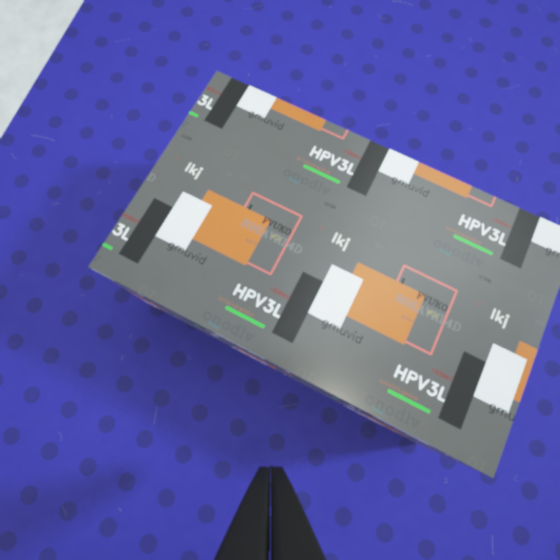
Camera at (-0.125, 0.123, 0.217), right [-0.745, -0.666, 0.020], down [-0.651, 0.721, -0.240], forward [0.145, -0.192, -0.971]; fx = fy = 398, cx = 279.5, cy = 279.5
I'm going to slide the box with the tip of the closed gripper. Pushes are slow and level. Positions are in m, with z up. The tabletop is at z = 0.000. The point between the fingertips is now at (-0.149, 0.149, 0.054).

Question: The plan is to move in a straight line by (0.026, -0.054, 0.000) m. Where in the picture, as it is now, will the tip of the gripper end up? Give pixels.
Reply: (312, 323)

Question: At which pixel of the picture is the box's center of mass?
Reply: (326, 273)

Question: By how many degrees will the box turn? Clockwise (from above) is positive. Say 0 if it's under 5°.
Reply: 0

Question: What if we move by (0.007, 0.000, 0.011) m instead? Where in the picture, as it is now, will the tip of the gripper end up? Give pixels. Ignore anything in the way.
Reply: (255, 467)

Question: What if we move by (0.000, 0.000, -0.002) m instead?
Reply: (270, 473)

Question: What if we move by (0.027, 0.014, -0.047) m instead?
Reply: (211, 436)

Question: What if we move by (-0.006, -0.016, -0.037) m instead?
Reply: (302, 438)

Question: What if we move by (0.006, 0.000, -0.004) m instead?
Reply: (260, 461)

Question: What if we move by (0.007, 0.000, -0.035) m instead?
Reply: (259, 446)

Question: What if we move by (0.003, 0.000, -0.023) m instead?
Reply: (265, 457)
